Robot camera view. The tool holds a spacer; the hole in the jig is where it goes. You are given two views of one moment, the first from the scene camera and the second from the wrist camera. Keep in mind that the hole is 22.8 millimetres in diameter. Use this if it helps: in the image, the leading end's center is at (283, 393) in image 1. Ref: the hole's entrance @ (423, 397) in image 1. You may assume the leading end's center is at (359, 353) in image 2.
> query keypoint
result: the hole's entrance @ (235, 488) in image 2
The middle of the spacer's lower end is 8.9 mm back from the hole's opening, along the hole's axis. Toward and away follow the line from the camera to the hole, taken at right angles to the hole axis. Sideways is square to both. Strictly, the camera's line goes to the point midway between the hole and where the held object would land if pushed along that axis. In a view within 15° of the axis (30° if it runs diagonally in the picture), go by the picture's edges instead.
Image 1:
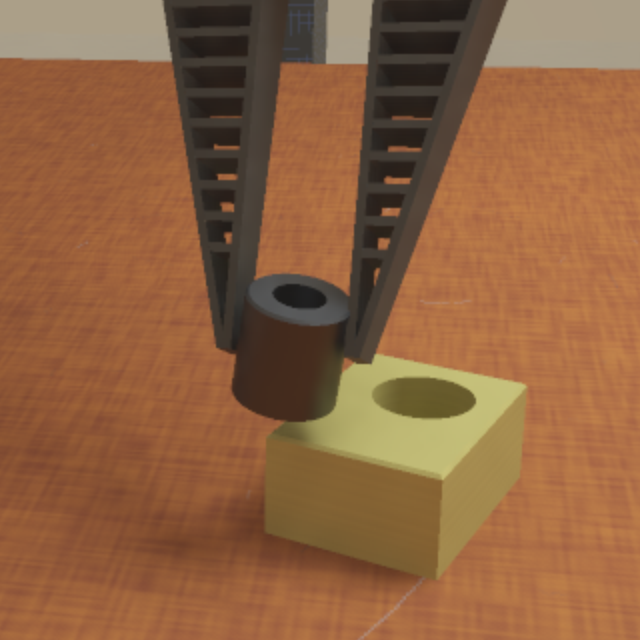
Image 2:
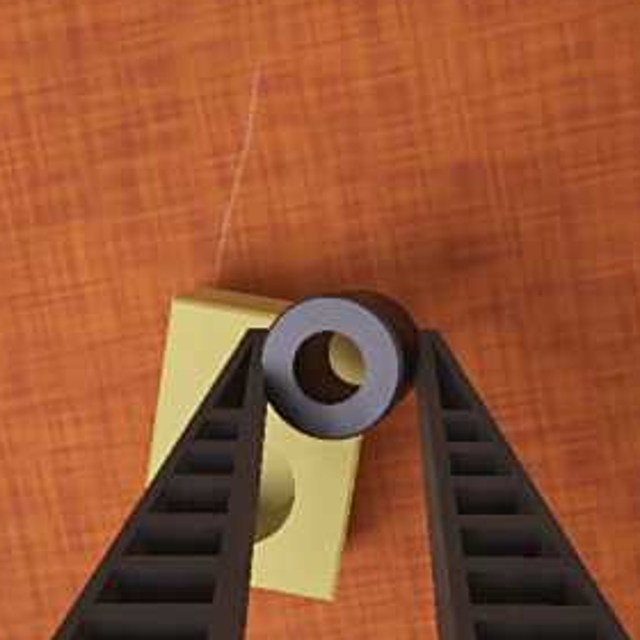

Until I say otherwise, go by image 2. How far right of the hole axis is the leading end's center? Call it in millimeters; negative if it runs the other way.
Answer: +8.7
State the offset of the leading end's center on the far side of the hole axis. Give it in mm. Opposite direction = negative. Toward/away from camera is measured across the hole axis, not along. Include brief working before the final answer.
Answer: Image 2: leading end at (359, 353), hole at (235, 488)
Image 1: leading end at (283, 393), hole at (423, 397)
Let g be the gap along the axis, d the offset away from image 2's camera, and s the offset to the right in image 2
s ≈ 8.7 mm
In image 2 it looks -30.8 mm out along the axis: 0.36 g + 0.93 d - 0.07 s = -30.8
In image 1 it looks -1.3 mm out along the axis: 0.91 g + 0.32 d + 0.25 s = -1.3
Solving: g = 8.8 mm, d = -35.9 mm
Answer: -35.9
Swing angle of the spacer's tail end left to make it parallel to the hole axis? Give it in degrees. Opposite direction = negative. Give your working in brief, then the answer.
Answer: Leading end at (359, 353)
20 mm back along its center line: (333, 365)
If it were straight, that would be at (352, 374)
The difference has a component of 21.1 px left
At about 6.54 px/mm, that's 21.1 / 6.54 = 3.2 mm
Its tail end leans asin(3.2 / 20) = 9° that way, so its leading end points right
Answer: -9
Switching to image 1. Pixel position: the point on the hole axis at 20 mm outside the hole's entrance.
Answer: (427, 313)
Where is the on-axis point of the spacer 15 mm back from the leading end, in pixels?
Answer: (293, 332)
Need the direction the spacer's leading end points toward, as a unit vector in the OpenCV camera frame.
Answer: [-0.07, 0.89, 0.45]
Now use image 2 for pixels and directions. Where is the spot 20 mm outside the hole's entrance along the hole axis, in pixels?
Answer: (212, 526)
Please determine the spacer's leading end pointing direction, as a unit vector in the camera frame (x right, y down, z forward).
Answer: [0.22, -0.03, 0.97]
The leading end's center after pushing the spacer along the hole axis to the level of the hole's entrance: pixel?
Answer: (362, 345)
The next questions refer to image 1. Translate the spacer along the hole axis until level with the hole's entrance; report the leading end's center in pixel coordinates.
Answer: (282, 431)
